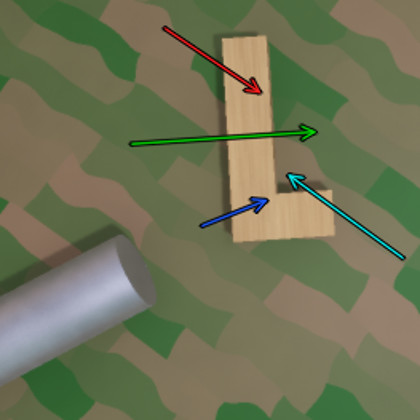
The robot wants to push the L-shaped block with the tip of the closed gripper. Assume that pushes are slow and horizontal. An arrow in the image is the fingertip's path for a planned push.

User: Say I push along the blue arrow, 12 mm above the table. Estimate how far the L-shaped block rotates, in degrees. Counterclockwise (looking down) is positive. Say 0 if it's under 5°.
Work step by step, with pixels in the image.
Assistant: The push goes from (201, 225) to (265, 200).
In the image, it goes mostly right.
The center of mass is at (263, 155).
The push's line passes below the center of mass.
Pushing right, below the center of mass, turns it counterclockwise.
Answer: 20
